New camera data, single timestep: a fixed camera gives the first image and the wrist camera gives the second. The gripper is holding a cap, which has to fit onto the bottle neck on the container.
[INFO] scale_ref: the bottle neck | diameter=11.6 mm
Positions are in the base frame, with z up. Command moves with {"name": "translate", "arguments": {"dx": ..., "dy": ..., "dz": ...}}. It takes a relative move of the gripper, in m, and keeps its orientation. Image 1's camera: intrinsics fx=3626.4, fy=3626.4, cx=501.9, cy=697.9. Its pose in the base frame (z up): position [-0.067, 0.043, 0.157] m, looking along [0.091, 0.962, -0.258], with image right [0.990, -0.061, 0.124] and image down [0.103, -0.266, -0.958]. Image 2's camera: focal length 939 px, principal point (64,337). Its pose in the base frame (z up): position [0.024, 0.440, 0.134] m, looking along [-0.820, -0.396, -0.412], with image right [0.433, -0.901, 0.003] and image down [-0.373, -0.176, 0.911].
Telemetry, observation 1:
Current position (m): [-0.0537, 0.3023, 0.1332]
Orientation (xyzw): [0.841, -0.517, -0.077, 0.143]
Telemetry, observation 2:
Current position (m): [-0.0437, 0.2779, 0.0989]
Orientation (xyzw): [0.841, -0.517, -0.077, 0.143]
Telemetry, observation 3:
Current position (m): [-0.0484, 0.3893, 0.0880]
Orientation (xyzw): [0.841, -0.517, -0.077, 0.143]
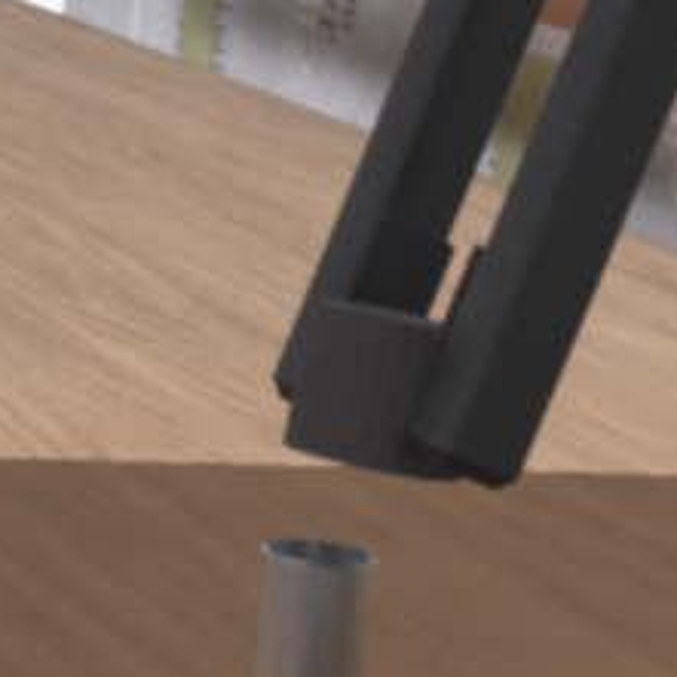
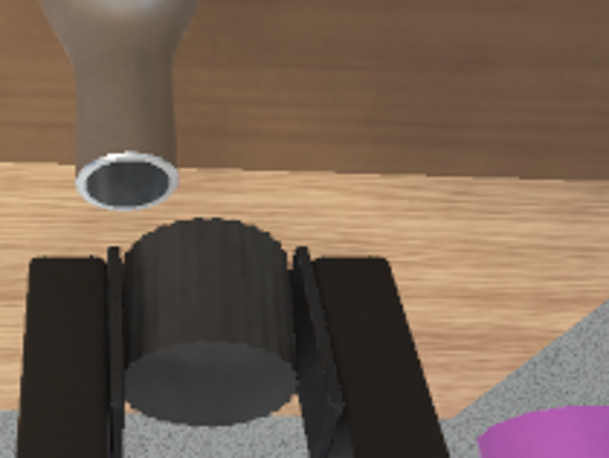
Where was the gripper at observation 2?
[-0.0437, 0.2779, 0.0989]
